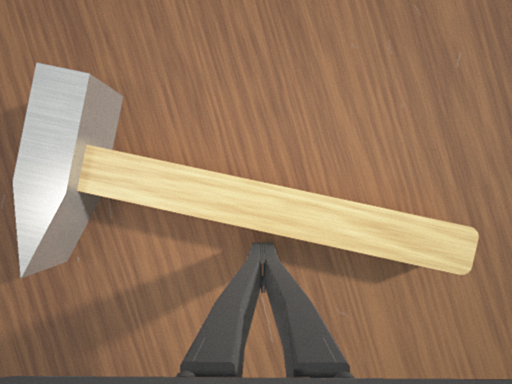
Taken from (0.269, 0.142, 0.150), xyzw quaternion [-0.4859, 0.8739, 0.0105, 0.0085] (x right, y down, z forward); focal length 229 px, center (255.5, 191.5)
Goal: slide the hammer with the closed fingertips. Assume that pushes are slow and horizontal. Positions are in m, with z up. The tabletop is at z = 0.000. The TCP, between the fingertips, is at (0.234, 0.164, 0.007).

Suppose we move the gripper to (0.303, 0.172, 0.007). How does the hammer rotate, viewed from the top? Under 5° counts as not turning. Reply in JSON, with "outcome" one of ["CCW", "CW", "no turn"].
{"outcome": "CCW"}
